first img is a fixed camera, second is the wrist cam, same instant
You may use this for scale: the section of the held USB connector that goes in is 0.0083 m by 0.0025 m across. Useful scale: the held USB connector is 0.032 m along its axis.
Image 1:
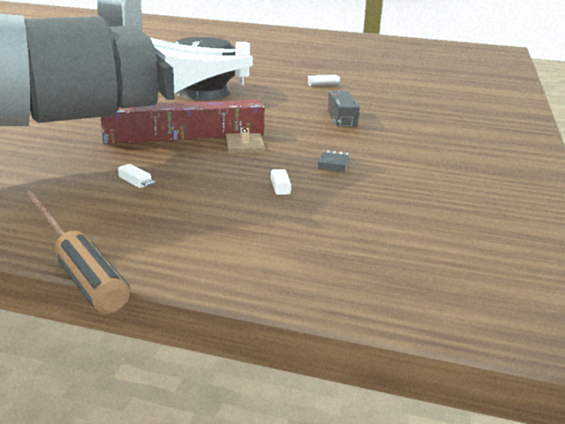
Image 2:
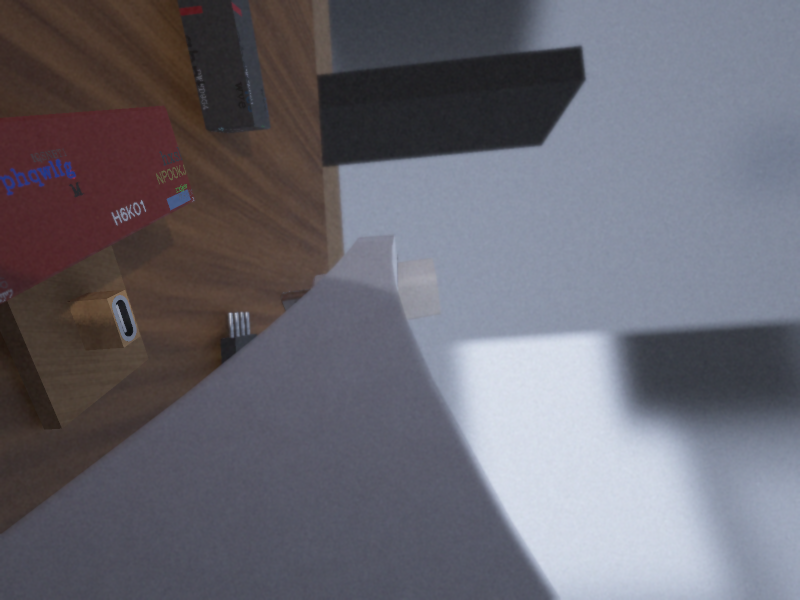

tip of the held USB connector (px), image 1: (241, 84)
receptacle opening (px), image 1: (244, 130)
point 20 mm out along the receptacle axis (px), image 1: (245, 107)
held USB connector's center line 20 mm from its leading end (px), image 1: (242, 59)
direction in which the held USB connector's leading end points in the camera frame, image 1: [-0.06, 0.92, 0.38]
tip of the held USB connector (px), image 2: (286, 309)
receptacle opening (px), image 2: (124, 318)
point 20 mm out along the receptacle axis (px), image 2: (209, 311)
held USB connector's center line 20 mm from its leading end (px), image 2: (378, 295)
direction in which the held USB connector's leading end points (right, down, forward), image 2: [-0.99, 0.15, 0.05]
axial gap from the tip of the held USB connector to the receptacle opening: 38.6 mm
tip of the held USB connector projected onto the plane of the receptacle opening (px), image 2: (114, 322)
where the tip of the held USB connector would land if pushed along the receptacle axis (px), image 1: (241, 130)

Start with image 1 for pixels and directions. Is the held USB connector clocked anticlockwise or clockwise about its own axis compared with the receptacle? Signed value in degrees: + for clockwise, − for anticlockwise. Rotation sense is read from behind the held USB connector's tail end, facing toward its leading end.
-18

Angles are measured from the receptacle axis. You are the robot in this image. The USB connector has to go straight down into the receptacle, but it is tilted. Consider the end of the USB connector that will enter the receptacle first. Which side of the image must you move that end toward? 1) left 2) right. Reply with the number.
2

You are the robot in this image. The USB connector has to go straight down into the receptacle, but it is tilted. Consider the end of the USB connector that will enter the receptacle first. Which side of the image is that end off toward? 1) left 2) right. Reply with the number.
1

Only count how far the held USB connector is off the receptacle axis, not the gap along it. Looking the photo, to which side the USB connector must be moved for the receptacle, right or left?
Right

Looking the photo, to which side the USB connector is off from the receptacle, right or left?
Left

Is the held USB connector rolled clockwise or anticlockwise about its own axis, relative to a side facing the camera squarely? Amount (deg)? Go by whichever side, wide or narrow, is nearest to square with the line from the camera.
Hard to tell from this view: probably between 10 degrees clockwise and 35 degrees anticlockwise. I'd look again from closer, or from another side.

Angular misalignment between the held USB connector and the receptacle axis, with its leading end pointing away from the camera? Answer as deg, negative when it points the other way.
-4

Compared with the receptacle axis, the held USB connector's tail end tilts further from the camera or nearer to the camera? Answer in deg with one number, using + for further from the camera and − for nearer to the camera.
4

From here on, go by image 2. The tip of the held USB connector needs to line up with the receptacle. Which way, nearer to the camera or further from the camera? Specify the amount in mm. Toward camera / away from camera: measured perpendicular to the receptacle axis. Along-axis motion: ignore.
3.1 mm further

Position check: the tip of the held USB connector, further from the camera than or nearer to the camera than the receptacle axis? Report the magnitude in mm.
3.1 mm nearer

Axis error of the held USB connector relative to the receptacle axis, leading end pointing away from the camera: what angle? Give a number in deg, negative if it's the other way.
0
